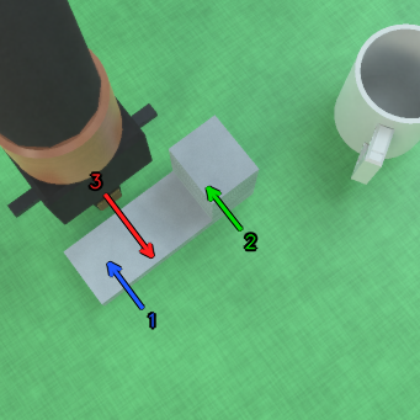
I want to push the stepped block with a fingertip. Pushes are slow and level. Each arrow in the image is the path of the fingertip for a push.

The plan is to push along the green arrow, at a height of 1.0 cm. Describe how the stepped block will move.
It slides, and turns counterclockwise by about 15° (seen from above).

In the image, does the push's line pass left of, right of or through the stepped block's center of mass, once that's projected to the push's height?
Right of it

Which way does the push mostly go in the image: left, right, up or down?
up
